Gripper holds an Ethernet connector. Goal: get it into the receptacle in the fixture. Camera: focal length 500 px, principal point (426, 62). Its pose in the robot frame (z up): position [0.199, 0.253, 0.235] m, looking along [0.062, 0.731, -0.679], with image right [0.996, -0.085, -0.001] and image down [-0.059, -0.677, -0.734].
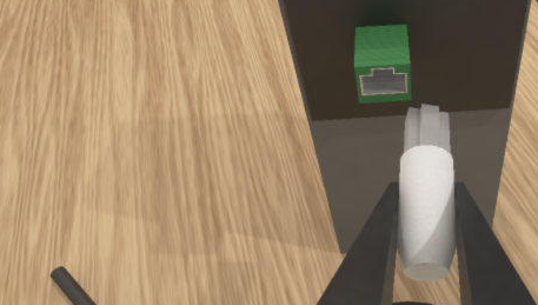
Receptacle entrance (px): (383, 84)
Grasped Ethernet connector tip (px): (426, 116)
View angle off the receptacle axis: 45°
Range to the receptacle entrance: 14.1 cm
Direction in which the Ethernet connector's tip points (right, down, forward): [0.00, -0.69, 0.72]
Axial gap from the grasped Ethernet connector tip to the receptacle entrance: 0.0032 m
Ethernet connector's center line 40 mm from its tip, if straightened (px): (441, 246)

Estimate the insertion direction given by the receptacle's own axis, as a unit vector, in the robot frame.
[0.00, 1.00, 0.00]

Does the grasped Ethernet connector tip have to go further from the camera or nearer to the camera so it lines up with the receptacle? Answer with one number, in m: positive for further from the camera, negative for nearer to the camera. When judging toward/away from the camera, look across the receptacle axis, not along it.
-0.0116

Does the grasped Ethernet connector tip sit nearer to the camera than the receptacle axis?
No

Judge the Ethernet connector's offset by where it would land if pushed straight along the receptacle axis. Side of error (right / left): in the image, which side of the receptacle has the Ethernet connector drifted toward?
Right

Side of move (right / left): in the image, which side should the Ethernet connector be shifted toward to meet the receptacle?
Left

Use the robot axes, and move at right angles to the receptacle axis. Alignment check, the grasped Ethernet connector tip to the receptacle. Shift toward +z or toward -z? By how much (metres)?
+z, 0.0113 m

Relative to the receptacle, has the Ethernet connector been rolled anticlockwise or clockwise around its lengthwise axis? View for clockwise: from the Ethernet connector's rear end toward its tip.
Clockwise

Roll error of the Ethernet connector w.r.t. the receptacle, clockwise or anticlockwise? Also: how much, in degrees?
Clockwise, 12°

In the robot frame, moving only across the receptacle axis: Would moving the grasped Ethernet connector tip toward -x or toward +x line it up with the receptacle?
-x

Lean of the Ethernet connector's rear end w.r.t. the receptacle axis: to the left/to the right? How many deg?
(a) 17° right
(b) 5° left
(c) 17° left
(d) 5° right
b

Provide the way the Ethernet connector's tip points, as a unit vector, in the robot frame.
[0.09, 1.00, 0.02]

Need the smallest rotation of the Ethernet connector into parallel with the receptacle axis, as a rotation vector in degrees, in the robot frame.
[-1, 0, 5]
